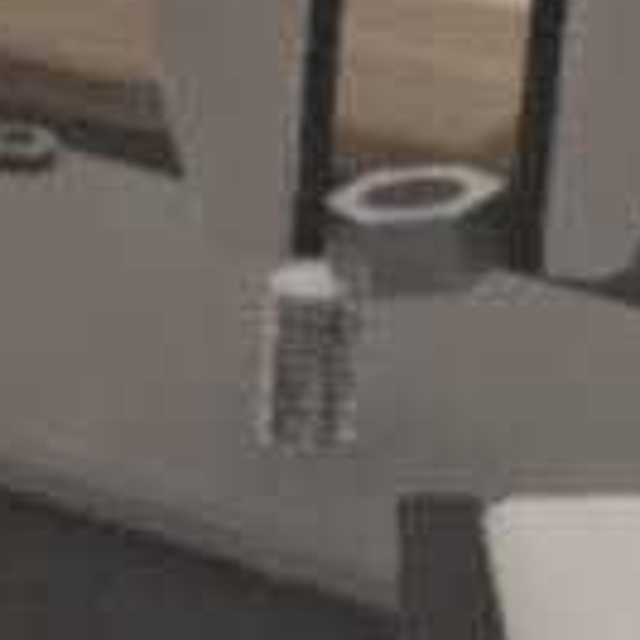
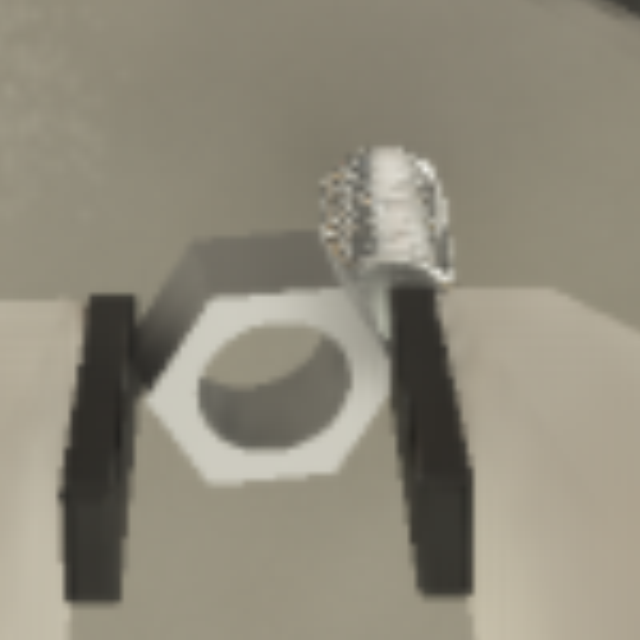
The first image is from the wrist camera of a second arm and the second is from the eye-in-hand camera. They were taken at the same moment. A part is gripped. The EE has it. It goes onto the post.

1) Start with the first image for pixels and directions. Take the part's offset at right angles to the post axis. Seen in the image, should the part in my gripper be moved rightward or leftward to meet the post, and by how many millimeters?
Leftward, 6 mm

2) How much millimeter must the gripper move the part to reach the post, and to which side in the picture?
6 mm to the left

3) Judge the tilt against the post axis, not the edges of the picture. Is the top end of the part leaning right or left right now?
Left

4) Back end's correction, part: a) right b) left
a
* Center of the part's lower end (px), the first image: [421, 272]
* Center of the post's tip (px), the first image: [317, 280]
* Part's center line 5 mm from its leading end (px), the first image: [413, 195]
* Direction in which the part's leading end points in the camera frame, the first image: [0.13, 0.92, 0.36]
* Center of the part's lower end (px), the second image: [252, 323]
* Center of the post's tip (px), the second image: [392, 313]
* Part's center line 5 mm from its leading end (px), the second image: [273, 386]
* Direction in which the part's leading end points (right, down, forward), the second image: [-0.17, -0.54, 0.82]
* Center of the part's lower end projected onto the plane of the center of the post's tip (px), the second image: [251, 311]
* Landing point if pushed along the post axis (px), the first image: [420, 289]

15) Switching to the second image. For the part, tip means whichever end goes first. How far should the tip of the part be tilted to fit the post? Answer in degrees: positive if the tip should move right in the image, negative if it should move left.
+10°

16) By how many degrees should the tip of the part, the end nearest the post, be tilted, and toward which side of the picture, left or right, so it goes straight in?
10° to the right
